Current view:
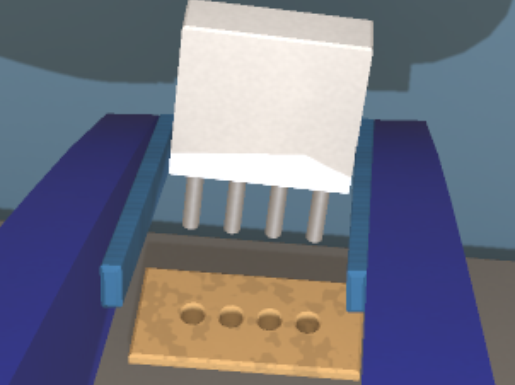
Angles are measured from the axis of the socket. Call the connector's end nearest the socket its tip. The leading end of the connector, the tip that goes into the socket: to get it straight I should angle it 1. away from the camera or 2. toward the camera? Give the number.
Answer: 1
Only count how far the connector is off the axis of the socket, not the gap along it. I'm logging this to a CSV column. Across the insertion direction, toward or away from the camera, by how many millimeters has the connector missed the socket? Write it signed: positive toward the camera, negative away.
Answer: 2.4
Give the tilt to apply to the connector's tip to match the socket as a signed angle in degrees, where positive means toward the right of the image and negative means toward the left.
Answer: +4°
